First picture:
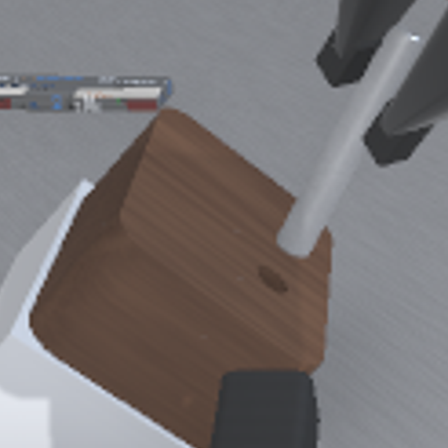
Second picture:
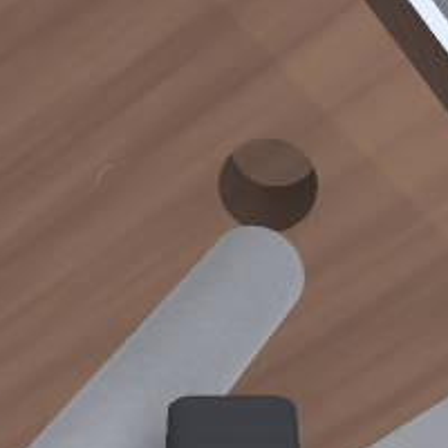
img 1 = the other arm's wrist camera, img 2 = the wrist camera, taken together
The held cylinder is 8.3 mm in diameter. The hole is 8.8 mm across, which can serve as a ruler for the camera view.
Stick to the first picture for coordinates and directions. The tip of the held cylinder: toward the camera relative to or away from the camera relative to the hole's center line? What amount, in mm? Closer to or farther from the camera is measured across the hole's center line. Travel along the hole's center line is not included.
Toward, 4 mm
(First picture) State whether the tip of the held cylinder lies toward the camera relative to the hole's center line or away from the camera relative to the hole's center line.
Toward
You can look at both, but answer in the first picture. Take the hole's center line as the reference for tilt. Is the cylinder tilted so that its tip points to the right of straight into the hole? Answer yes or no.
yes
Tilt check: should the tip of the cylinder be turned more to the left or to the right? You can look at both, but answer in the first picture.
left
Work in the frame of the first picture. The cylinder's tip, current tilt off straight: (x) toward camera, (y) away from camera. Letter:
x
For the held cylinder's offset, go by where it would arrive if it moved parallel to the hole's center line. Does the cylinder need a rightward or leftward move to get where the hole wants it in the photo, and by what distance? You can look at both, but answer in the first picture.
Rightward, 2 mm
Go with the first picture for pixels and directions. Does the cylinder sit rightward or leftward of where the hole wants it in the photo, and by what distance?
Leftward, 2 mm
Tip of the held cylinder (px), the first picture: [291, 248]
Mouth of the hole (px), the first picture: [272, 279]
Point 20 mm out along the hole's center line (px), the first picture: [328, 221]
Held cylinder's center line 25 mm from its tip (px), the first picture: [341, 155]
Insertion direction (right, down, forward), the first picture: [-0.69, 0.67, 0.28]
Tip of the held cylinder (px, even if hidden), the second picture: [258, 269]
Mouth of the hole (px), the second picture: [268, 185]
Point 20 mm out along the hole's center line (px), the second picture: [255, 256]
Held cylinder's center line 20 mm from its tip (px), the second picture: [179, 364]
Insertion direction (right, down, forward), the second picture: [0.15, -0.29, 0.95]
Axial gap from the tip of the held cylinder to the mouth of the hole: 11 mm
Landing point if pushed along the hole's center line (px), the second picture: [265, 231]
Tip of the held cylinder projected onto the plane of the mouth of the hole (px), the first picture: [261, 279]
